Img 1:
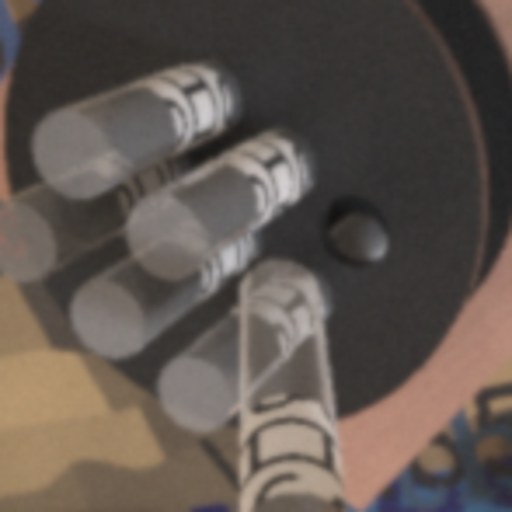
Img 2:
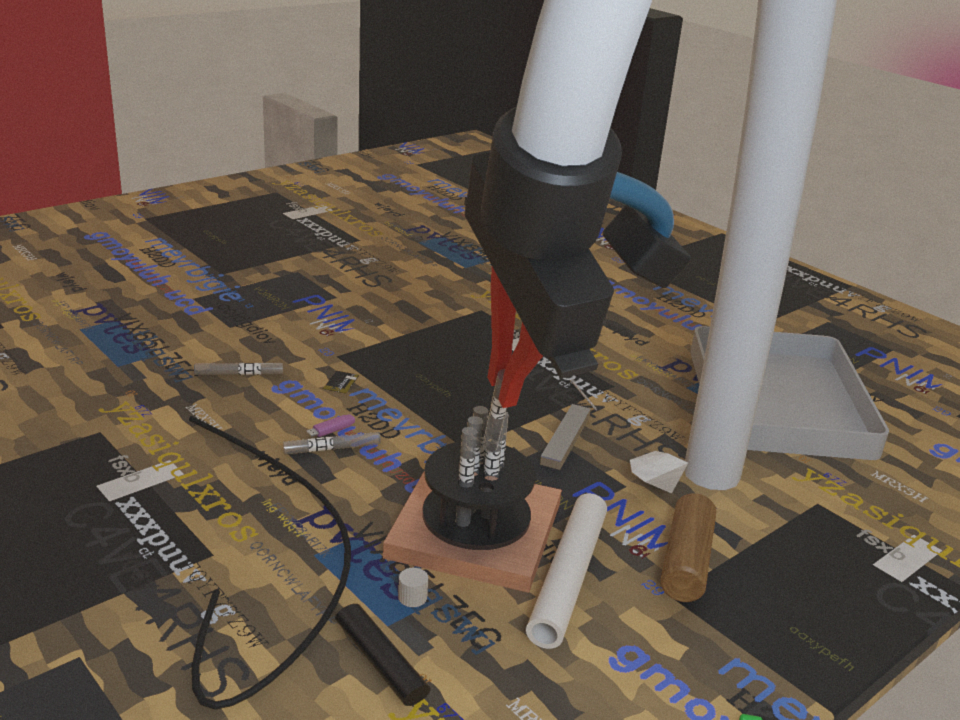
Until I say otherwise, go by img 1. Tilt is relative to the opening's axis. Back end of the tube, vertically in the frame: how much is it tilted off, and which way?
5.7°, down
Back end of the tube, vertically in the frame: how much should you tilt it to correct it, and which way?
5.7°, up
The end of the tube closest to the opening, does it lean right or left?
It leans left.
